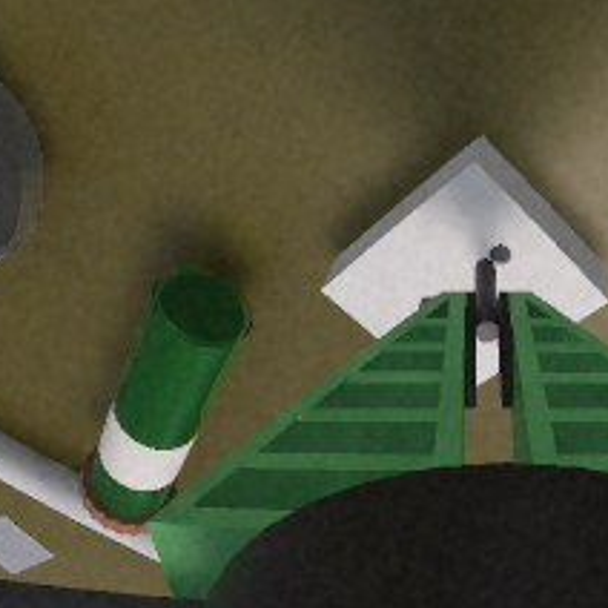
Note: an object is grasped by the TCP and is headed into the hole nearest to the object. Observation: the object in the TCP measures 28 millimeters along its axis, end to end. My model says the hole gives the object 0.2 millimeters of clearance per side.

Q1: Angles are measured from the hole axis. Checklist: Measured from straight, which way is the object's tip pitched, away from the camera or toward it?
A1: The tip is pitched 10° away from the camera.
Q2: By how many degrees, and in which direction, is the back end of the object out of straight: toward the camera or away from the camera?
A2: 10°, toward the camera
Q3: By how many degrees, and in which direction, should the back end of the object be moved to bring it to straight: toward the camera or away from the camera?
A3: 10°, away from the camera
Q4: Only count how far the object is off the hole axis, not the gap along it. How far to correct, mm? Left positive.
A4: -3 mm
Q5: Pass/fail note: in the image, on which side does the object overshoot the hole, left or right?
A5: Left
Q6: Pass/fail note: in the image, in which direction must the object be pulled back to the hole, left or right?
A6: Right
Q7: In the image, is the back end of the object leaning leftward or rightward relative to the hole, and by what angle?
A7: Rightward, 5°
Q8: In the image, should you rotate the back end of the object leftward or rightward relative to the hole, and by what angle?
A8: Leftward, 5°
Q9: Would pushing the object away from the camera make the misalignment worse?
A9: Yes
